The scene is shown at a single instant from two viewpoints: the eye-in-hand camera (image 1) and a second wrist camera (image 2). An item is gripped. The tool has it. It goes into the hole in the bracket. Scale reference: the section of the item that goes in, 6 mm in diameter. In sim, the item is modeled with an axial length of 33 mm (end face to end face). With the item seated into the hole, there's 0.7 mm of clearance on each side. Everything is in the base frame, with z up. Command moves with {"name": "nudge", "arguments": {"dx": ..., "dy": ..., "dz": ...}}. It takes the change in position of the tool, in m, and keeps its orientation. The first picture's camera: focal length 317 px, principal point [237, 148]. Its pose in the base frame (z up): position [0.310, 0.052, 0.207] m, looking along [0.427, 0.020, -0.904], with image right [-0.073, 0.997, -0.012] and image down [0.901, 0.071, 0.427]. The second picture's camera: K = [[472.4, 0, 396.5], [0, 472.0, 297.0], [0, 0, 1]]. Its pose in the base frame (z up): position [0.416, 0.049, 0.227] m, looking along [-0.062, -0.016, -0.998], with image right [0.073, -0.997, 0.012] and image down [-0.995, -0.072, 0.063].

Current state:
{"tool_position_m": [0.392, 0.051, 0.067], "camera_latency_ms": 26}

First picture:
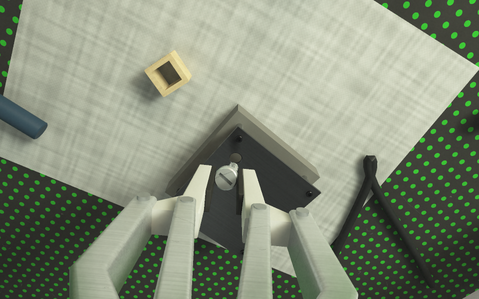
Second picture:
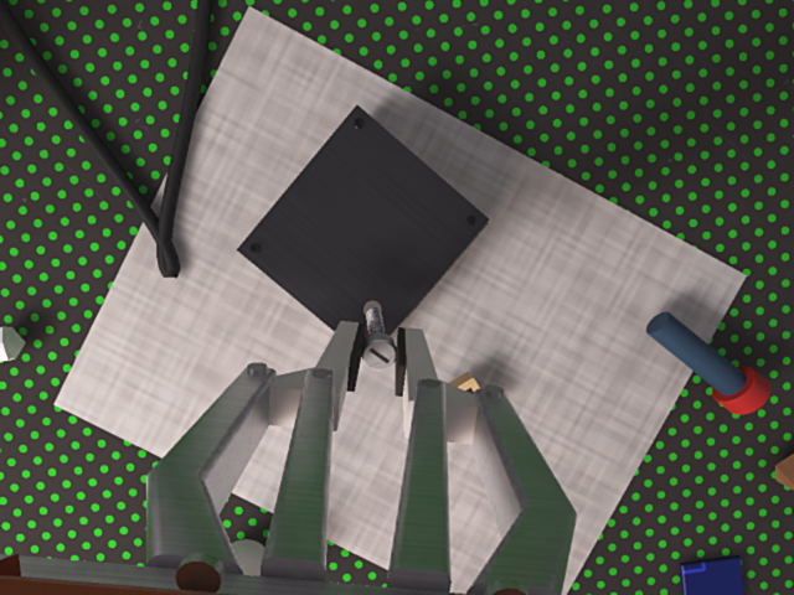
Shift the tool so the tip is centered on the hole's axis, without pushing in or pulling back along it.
{"name": "nudge", "arguments": {"dx": 0.000, "dy": 0.001, "dz": 0.000}}
